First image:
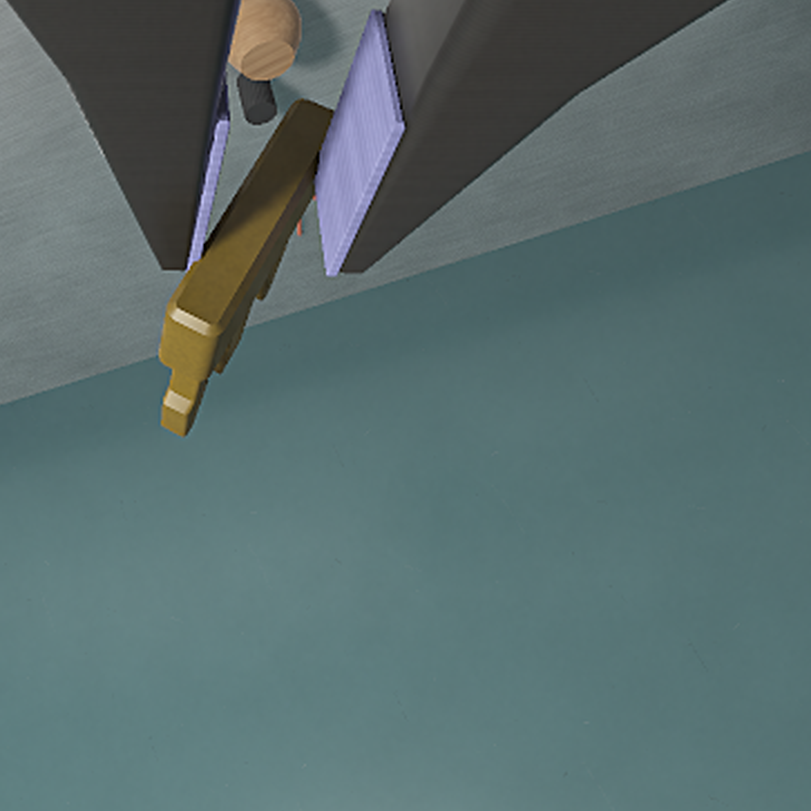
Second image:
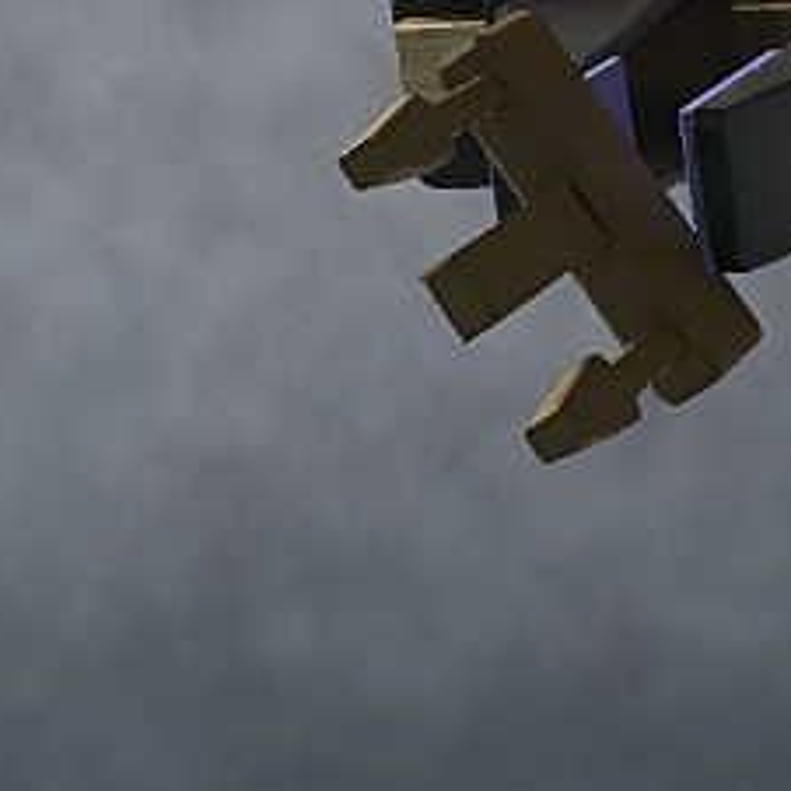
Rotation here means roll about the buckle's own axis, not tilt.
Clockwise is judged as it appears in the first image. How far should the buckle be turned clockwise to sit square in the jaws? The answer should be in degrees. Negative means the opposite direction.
-30

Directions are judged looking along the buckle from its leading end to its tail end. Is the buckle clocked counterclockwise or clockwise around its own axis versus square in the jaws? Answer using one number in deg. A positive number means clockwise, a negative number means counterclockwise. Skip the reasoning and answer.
-30
